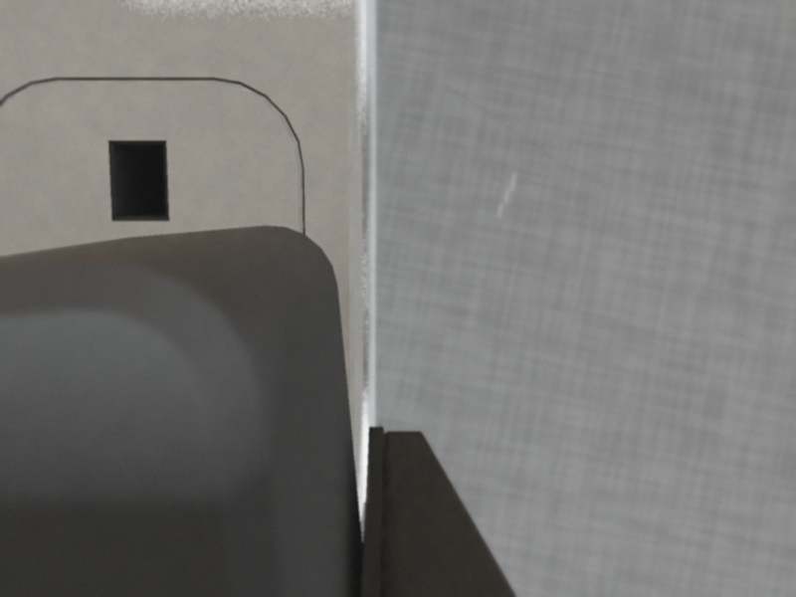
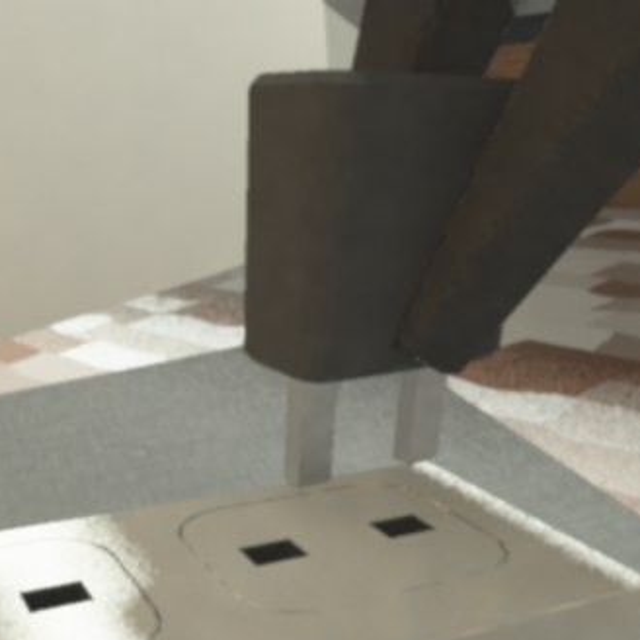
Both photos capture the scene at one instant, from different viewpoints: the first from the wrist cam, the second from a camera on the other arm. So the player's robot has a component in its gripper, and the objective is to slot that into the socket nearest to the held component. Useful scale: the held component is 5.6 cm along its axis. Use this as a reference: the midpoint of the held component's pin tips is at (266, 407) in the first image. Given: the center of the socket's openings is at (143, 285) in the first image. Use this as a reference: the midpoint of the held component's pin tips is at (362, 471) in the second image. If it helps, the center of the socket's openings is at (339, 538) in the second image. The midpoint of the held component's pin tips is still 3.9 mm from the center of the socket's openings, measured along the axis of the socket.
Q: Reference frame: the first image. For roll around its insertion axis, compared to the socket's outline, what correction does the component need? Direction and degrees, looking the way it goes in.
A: Clockwise 5°
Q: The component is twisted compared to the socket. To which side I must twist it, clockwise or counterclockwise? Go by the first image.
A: Clockwise
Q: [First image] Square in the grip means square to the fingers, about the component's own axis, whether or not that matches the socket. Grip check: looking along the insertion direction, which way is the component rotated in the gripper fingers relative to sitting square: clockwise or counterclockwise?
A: Counterclockwise
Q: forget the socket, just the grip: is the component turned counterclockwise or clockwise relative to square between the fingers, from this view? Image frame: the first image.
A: counterclockwise
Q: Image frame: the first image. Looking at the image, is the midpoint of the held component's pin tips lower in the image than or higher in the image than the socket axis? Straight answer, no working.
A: lower
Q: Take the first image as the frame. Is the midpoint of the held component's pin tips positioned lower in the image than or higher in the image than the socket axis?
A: lower
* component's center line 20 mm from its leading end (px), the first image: (225, 473)
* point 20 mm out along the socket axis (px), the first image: (65, 311)
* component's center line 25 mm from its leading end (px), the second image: (376, 314)
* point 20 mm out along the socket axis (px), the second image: (350, 405)
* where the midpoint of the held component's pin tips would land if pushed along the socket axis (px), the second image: (360, 493)
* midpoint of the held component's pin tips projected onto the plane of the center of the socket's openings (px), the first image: (272, 398)
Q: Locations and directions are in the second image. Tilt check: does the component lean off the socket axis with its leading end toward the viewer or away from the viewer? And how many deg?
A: 0°
